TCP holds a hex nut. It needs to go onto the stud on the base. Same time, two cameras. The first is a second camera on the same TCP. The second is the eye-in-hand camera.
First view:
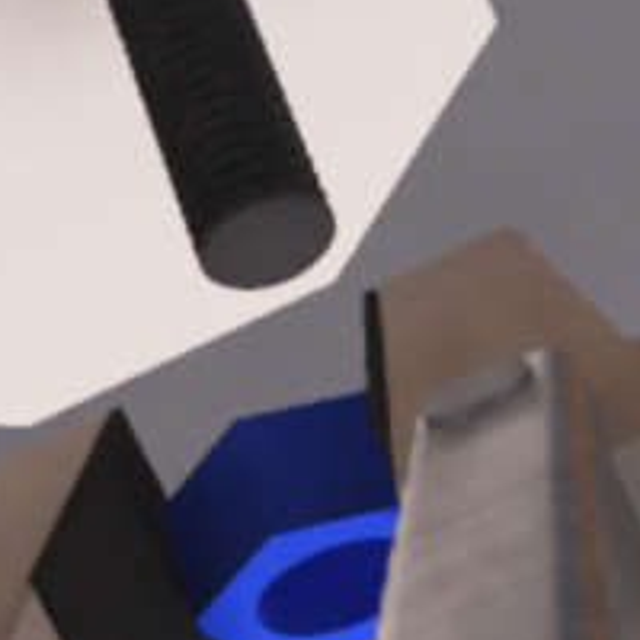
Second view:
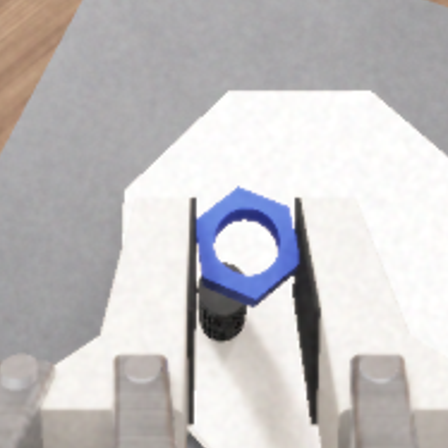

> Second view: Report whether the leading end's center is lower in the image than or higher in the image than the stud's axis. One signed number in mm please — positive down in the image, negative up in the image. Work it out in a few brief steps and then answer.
Leading end at (245,252), stud at (223,288)
Gap along the axis ≈ 15.0 mm
Pushed straight on, it lands at (242,270)
Its miss has a component of 17.9 px up in the image
Scale that way ≈ 5.61 px/mm
Offset = 17.9 / 5.61 = 3.2 mm
=> -3.2
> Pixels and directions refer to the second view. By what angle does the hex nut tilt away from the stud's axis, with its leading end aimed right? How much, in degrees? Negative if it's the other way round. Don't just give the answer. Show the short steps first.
Leading end at (245,252)
10 mm back along its center line: (247,238)
If it were straight, that would be at (247,238)
The difference has a component of 0.2 px right
At about 6.15 px/mm, that's 0.2 / 6.15 = 0.0 mm
Its tail end leans asin(0.0 / 10) = 0° that way
=> 0
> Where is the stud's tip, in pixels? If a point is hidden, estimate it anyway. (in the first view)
(269,246)
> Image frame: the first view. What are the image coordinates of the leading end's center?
(301,473)
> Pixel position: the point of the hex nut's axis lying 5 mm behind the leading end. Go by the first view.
(324,540)
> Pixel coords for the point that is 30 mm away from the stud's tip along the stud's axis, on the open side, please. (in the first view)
(417,638)
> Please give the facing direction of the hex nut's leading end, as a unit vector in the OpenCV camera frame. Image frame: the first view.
[-0.30, -0.74, 0.60]
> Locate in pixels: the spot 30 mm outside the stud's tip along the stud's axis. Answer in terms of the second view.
(225,251)
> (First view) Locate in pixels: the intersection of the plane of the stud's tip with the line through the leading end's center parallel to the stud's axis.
(237,293)
